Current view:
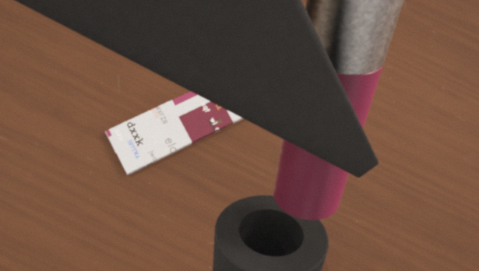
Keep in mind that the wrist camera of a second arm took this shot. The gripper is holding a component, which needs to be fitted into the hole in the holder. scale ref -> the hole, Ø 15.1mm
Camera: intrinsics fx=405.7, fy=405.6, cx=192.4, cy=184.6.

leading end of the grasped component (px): (305, 198)
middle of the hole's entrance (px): (270, 231)
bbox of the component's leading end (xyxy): [273, 178, 338, 221]
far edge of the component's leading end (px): (308, 179)
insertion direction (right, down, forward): [0.00, 0.76, 0.65]
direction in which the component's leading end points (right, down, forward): [0.00, 0.76, 0.65]
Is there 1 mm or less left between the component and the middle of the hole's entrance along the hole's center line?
no
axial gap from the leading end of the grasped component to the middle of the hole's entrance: 8.7 mm
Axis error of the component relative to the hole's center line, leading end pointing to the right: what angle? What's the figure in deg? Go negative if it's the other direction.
0
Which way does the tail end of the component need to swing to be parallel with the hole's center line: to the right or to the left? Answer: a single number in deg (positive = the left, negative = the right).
0
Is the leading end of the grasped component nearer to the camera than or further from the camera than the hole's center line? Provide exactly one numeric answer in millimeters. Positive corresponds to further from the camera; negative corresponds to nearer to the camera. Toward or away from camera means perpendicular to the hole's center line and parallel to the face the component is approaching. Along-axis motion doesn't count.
+4.0
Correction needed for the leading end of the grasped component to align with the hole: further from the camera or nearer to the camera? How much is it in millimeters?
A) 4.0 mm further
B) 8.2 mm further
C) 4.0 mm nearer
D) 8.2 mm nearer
C
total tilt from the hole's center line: 0°
